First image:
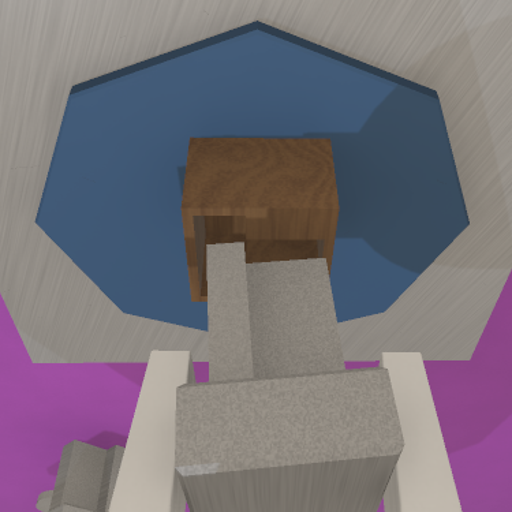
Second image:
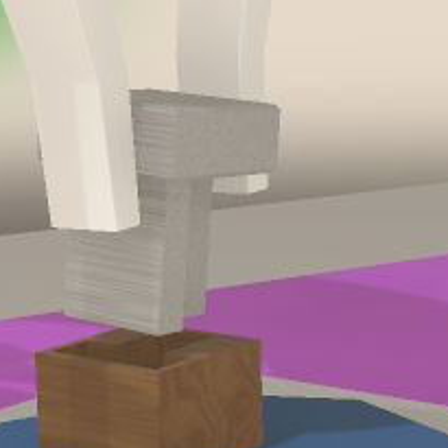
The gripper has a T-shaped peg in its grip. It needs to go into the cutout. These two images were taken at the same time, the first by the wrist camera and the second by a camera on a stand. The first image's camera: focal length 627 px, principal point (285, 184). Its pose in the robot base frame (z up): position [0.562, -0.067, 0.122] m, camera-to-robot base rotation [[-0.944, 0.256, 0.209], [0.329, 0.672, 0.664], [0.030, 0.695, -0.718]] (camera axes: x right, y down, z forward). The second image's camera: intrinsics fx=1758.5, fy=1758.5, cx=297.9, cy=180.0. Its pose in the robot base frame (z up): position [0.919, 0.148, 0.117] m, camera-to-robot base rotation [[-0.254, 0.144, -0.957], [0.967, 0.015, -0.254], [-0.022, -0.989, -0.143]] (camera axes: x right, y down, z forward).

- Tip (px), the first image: (268, 274)
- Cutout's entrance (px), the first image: (259, 258)
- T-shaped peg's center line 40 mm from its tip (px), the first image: (287, 475)
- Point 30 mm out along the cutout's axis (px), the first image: (259, 387)
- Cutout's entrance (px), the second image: (148, 345)
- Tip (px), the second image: (149, 317)
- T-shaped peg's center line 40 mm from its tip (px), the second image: (161, 115)
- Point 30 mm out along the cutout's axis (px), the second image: (143, 195)
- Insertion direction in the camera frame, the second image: [0.02, 0.99, 0.14]
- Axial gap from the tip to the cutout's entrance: 5.2 mm
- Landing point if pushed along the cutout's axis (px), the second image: (150, 343)
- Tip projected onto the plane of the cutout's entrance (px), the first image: (267, 255)
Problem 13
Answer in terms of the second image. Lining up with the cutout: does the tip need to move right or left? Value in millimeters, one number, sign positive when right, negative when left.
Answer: -0.3
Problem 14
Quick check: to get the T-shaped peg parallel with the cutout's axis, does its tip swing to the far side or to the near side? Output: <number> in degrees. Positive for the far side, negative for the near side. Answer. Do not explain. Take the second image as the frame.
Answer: 1
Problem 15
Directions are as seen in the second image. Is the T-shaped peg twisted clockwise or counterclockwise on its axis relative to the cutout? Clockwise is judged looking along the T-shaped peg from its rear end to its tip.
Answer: Counterclockwise
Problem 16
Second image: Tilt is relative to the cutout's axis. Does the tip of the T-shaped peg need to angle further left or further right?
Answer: Further right
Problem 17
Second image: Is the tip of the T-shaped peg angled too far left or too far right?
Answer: Too far left
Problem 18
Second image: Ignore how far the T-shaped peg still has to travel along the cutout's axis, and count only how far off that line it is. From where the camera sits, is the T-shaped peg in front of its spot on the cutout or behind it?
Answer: behind
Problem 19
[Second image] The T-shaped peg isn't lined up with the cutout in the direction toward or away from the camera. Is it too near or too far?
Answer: Too far
